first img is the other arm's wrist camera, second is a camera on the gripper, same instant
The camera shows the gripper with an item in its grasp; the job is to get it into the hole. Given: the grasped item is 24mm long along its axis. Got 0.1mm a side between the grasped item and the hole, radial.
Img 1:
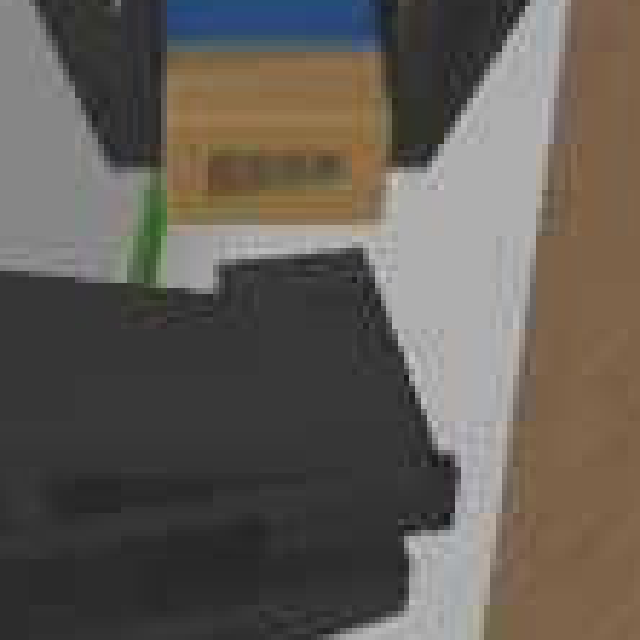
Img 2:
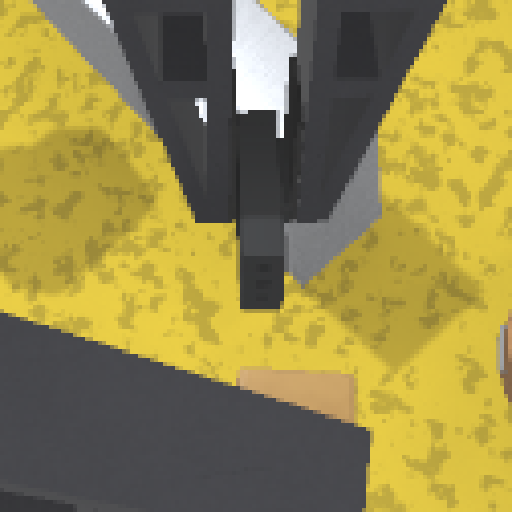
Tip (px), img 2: [263, 283]
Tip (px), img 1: [288, 278]
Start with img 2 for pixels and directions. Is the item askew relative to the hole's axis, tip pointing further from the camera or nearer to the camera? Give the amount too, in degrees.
Nearer, 8.7 deg
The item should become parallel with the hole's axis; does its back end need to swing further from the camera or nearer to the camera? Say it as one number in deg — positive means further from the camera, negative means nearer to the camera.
-8.7
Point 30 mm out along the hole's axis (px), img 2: [295, 186]
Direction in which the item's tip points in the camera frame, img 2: [0.00, 0.72, -0.69]
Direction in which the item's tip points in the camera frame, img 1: [-0.15, -0.58, 0.80]
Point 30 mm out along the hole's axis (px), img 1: [296, 459]
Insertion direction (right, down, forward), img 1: [0.00, -0.65, 0.76]
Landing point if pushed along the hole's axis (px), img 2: [259, 401]
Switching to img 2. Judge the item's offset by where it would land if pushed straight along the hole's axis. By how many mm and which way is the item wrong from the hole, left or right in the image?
4 mm left
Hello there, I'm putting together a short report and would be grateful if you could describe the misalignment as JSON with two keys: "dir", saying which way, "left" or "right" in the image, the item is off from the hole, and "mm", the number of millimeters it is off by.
{"dir": "left", "mm": 4}
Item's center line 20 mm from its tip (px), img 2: [255, 164]
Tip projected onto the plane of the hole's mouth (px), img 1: [278, 144]
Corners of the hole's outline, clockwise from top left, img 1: [207, 152], [348, 152], [344, 198], [206, 198]
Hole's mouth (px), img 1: [276, 175]
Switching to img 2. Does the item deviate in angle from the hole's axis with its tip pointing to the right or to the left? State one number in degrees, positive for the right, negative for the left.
4.8
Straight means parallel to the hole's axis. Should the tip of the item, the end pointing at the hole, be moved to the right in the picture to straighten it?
No
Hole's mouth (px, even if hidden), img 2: [291, 402]
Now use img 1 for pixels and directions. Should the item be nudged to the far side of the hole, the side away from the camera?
Yes
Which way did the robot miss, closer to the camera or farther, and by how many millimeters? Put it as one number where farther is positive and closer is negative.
-4 mm
